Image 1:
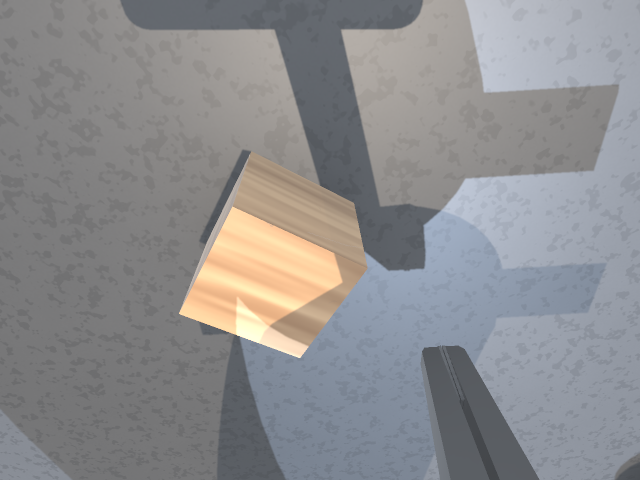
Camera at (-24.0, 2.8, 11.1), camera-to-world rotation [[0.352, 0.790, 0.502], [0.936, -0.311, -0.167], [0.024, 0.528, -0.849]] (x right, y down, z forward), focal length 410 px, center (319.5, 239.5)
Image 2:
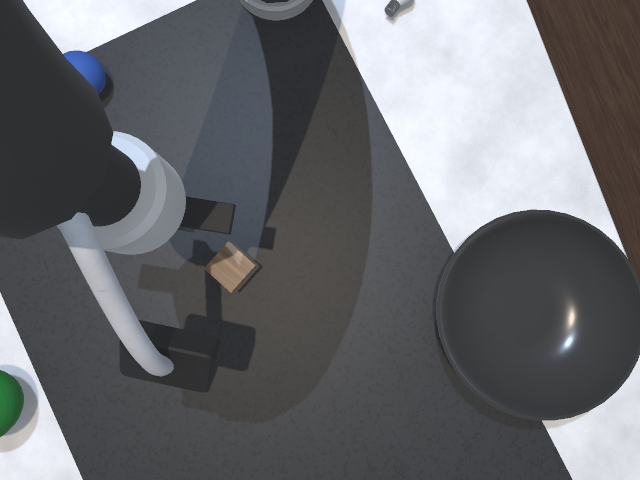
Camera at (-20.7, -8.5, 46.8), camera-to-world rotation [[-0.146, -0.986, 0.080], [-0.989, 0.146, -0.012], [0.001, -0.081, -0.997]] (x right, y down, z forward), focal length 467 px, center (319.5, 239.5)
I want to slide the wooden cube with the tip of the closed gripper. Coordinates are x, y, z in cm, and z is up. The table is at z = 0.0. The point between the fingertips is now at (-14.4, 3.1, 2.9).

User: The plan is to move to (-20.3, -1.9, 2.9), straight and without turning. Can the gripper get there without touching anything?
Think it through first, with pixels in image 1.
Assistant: Path of the gripper's tip: (440, 351) to (179, 241)
Height above the table: 2.9 cm to 2.9 cm
After 3.1 cm, a finger hits the wooden cube at (326, 318).
Answer: No
